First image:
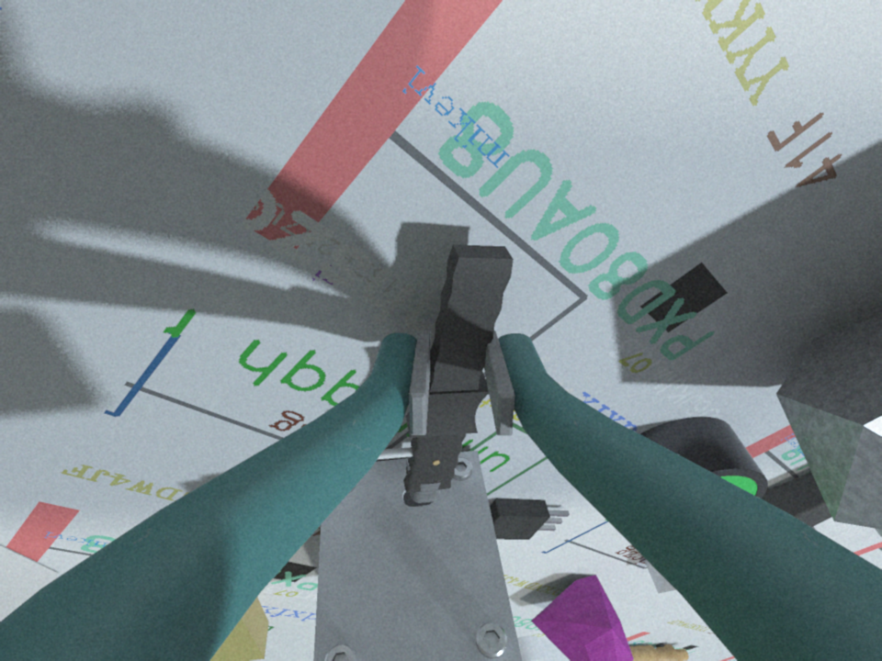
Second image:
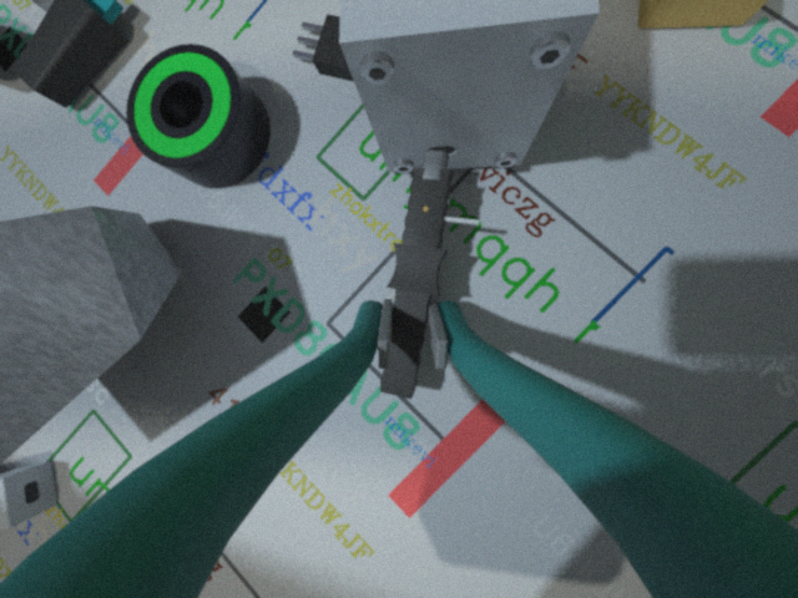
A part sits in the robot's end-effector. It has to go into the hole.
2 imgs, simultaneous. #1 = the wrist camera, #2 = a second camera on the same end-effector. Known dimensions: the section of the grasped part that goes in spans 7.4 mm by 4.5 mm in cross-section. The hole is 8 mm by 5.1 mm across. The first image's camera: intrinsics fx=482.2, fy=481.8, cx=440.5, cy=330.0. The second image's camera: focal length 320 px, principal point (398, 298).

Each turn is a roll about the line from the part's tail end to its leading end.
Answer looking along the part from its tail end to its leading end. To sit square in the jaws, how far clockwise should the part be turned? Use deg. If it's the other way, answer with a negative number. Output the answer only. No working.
13
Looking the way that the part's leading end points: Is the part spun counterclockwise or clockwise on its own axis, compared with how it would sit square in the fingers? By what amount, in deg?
13° counterclockwise
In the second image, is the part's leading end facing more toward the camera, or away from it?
Away
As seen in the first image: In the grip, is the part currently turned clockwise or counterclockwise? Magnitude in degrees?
13° counterclockwise
